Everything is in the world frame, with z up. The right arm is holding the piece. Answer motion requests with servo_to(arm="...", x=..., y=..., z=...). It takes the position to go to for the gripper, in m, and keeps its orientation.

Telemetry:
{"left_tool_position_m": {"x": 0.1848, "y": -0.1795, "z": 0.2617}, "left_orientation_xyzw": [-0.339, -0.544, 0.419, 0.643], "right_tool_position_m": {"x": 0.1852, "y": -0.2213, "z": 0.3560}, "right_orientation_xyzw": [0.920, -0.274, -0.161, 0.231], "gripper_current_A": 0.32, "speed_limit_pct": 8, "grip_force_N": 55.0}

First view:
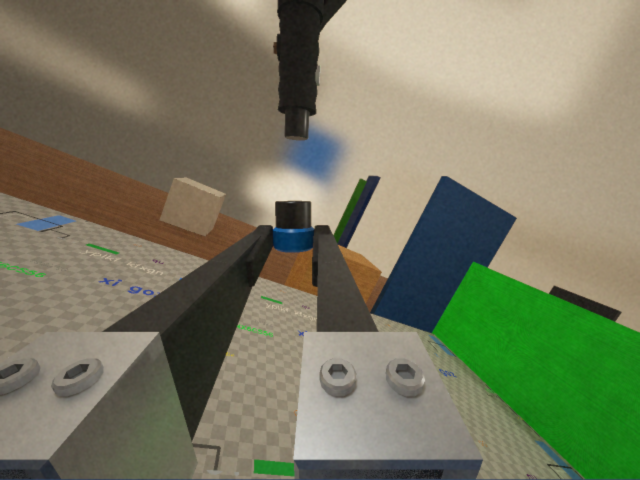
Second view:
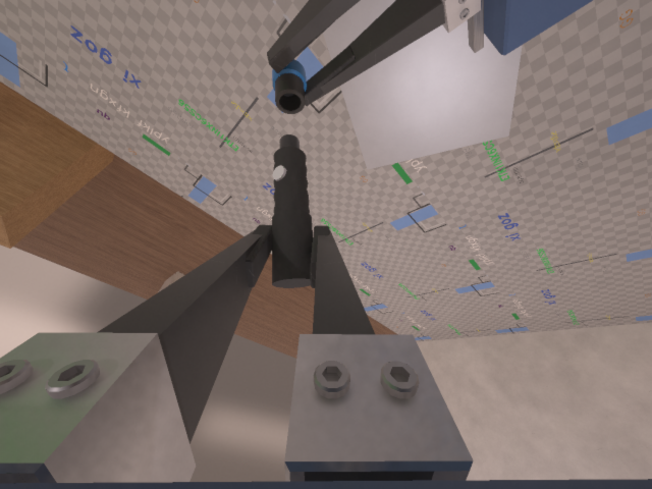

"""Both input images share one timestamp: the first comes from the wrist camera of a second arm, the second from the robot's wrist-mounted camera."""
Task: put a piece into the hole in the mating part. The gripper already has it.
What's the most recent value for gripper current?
0.32 A

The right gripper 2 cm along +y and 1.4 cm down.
servo_to(arm="right", x=0.1852, y=-0.2013, z=0.3420)
